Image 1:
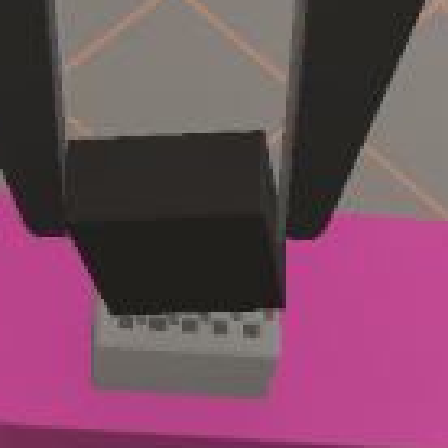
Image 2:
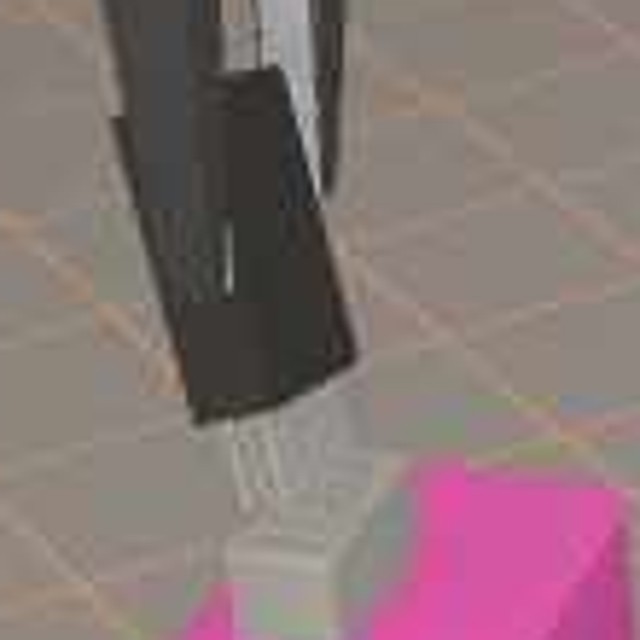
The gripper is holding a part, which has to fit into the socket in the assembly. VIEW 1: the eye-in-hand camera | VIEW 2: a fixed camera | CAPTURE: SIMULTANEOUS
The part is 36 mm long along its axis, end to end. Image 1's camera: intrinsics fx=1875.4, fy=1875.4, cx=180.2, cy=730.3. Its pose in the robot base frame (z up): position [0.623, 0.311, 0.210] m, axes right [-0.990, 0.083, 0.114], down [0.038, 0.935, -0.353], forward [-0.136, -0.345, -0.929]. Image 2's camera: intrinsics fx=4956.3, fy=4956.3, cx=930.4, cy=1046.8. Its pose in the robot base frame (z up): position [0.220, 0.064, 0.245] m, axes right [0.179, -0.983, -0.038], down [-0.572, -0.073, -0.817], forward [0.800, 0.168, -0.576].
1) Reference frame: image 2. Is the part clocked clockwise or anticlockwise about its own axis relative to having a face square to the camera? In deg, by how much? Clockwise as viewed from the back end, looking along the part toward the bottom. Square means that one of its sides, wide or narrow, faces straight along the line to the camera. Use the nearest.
27° clockwise

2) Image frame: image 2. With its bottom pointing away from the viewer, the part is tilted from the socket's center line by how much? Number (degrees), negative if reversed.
-19

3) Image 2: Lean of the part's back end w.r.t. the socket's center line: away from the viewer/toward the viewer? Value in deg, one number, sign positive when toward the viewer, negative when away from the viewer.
-19

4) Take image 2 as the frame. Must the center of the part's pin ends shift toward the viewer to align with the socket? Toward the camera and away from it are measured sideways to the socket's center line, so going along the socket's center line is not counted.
No

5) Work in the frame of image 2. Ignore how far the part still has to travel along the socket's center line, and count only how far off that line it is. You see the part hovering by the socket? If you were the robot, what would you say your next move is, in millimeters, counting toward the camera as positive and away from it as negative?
-1.3 mm

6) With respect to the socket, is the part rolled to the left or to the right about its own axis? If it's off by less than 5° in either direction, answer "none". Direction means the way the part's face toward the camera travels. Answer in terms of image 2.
none

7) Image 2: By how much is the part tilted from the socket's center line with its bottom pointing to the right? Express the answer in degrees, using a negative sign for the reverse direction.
8
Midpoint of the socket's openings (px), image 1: [189, 311]
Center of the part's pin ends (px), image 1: [206, 302]
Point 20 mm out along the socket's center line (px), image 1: [212, 201]
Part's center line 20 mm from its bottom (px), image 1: [184, 237]
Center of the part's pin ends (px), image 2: [303, 484]
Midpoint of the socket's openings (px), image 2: [316, 500]
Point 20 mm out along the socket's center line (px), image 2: [291, 298]
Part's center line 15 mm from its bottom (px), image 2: [258, 320]
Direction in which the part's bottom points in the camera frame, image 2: [0.22, 0.93, 0.30]
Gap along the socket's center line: 0.0025 m
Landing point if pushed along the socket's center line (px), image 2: [306, 509]
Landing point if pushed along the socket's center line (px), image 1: [203, 315]
